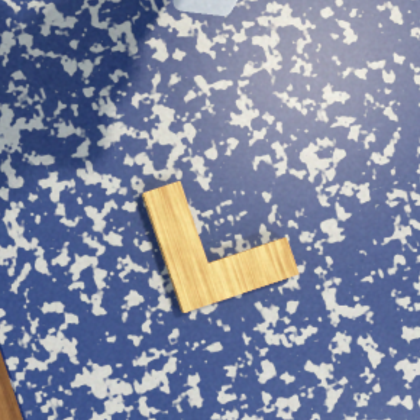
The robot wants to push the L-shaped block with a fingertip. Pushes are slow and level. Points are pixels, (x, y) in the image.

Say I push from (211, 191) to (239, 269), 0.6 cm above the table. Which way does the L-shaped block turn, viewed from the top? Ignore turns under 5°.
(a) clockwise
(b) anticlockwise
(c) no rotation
a
